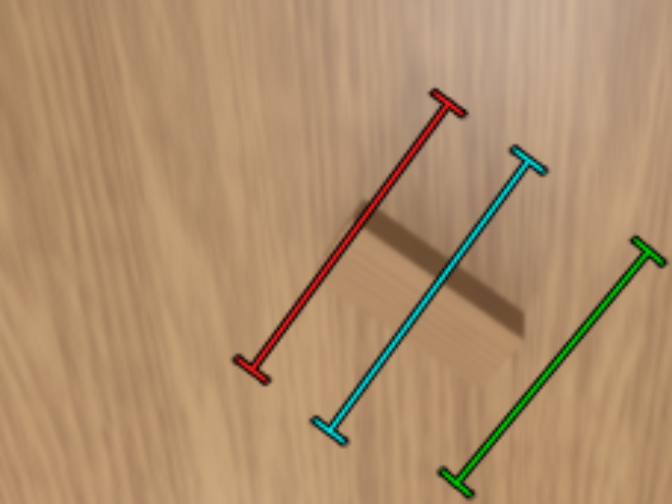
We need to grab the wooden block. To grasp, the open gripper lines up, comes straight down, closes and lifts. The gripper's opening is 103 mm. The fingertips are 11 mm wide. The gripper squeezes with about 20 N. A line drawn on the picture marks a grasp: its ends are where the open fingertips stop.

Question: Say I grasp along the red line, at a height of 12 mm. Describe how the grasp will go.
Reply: It's held firmly, and lifts cleanly.
